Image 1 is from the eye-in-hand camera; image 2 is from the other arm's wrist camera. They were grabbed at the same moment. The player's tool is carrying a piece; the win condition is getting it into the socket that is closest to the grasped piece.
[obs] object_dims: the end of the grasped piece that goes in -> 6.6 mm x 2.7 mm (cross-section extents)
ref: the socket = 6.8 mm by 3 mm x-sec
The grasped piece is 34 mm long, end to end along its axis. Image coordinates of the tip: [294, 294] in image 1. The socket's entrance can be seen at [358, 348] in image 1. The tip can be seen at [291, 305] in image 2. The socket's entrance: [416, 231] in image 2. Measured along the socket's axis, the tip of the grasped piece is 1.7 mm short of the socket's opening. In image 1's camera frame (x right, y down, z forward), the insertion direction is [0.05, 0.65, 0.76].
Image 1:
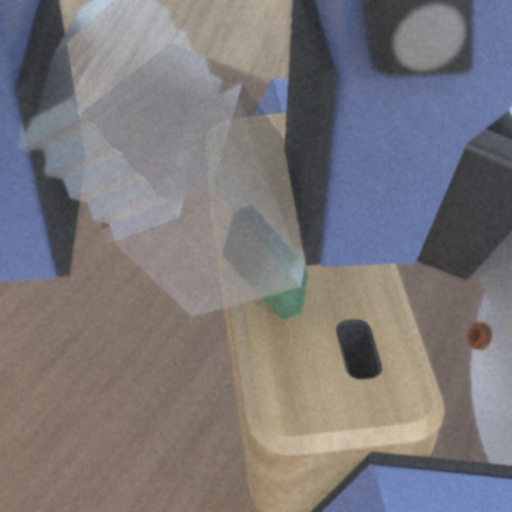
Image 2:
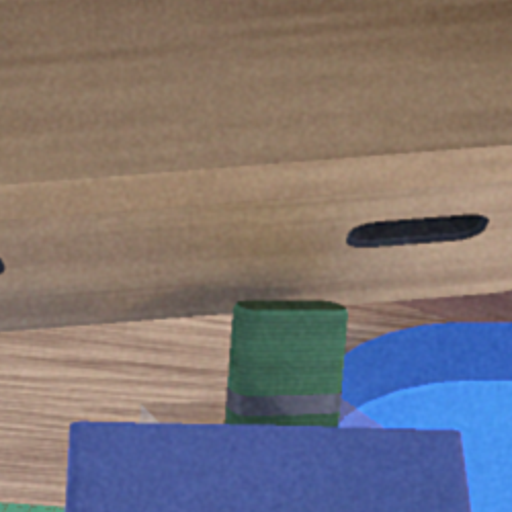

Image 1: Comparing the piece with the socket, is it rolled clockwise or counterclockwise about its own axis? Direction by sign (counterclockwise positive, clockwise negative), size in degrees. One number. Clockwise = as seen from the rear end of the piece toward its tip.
-18

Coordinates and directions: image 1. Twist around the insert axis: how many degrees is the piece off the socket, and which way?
18°, clockwise

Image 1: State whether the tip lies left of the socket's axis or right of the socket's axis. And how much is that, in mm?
left, 7.0 mm

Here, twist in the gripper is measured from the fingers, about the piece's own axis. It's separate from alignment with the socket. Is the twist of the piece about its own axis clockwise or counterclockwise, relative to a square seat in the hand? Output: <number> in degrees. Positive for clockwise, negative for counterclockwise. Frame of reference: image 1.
+17

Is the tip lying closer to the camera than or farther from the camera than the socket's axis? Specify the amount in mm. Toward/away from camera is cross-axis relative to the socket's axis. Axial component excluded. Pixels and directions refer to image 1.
farther, 4.9 mm

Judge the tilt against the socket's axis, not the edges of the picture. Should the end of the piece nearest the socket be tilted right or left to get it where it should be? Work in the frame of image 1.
left

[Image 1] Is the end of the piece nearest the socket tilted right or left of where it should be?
right
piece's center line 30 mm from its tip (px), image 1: [106, 82]
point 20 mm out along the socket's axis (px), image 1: [381, 204]
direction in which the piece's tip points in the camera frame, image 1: [0.58, 0.59, 0.56]
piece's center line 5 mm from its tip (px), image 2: [284, 390]
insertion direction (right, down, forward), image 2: [-0.07, -0.91, 0.40]
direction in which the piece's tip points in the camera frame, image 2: [0.06, -0.99, -0.15]
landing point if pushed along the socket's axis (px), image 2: [287, 277]
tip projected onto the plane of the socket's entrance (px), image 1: [294, 304]
